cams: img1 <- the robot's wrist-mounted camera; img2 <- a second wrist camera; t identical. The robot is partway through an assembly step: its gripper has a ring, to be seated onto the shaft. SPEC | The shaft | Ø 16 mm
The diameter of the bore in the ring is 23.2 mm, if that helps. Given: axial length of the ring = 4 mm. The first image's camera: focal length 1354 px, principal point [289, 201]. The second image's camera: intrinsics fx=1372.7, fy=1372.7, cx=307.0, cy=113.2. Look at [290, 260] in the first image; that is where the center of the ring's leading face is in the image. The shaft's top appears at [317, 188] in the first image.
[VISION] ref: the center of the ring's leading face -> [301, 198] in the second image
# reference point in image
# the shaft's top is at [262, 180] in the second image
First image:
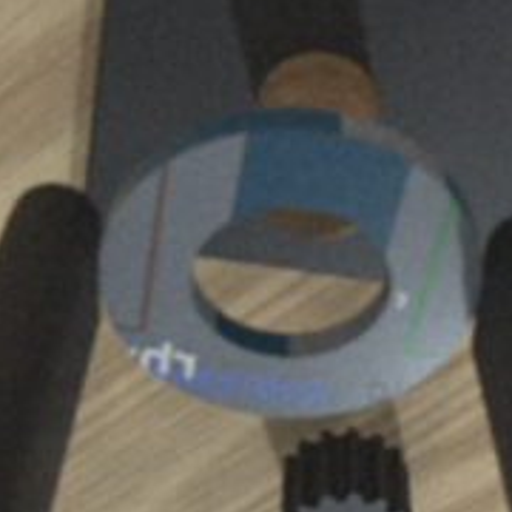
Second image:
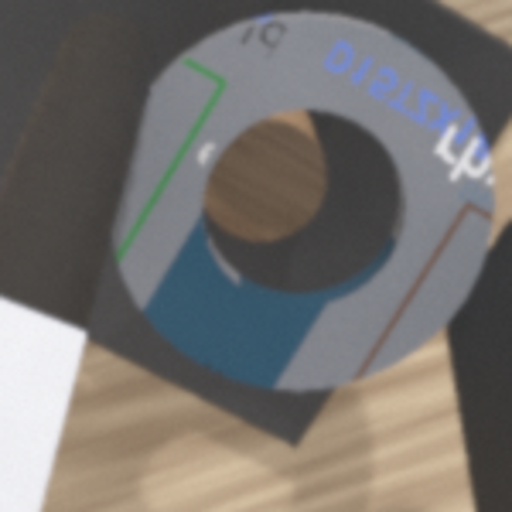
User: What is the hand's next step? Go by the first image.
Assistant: Tilt the ring's tail end 2 degrees toward the camera, pivoting on its leading end. Shift the ring 3.2 mm right. Then slide it straight on.
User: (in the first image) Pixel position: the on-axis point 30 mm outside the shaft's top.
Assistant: [319, 352]
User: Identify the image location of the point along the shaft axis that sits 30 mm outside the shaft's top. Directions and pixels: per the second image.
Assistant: [278, 264]
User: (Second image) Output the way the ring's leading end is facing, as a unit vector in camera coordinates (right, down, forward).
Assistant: [-0.09, -0.21, 0.97]
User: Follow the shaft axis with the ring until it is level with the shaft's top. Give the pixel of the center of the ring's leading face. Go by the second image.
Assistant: [293, 171]
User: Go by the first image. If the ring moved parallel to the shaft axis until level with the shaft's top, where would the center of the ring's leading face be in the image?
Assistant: [291, 203]
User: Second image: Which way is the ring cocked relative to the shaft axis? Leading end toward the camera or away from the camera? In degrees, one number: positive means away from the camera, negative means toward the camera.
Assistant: +2
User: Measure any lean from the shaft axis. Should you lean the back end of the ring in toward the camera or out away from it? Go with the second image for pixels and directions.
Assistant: away
